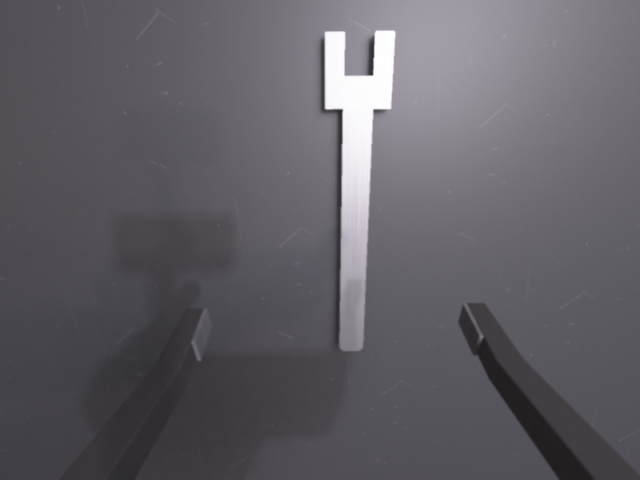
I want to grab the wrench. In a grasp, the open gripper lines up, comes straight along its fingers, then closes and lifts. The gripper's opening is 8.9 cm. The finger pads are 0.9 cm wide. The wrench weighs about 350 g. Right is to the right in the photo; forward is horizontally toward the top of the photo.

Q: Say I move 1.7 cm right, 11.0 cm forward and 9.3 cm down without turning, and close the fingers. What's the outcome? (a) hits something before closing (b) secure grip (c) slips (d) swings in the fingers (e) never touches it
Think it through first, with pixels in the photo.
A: Open fingertips: (276, 33) and (450, 29)
Their height above the table: 3.2 cm
Way in: clear.
Between the pads: nothing. They close 2.1 cm short of it.
Answer: e

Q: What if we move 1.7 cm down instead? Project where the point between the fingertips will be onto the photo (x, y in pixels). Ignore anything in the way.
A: (333, 293)

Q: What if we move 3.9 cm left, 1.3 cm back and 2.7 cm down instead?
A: (243, 309)
